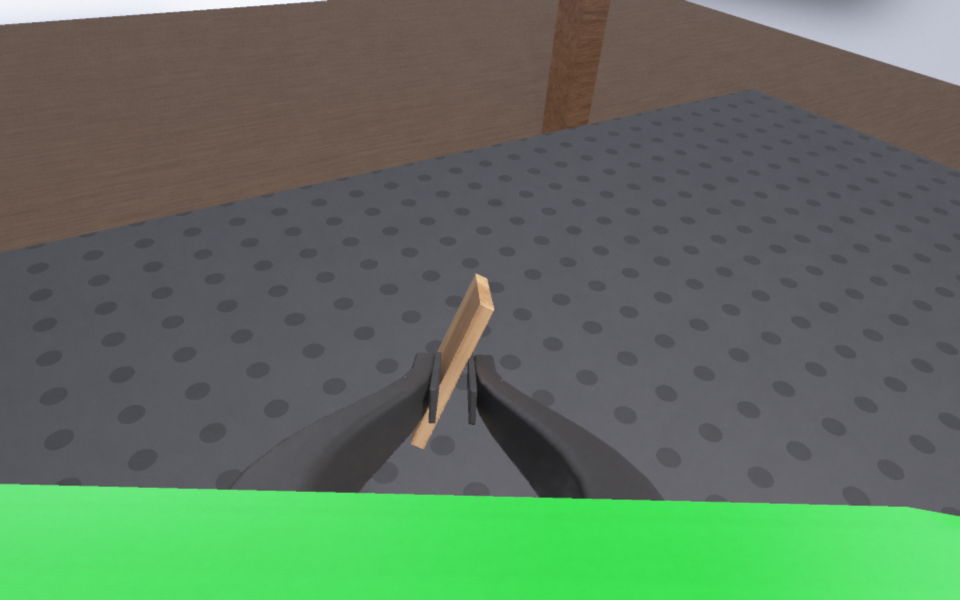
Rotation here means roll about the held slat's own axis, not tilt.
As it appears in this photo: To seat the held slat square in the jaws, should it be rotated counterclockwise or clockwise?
Counterclockwise
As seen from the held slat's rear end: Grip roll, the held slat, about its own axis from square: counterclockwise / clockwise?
Clockwise
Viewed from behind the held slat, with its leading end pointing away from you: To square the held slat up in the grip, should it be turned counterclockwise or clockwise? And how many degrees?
Counterclockwise, 23.0°
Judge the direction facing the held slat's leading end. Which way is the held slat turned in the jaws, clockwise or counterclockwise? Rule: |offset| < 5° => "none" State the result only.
Counterclockwise
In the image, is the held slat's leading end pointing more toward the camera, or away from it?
Away
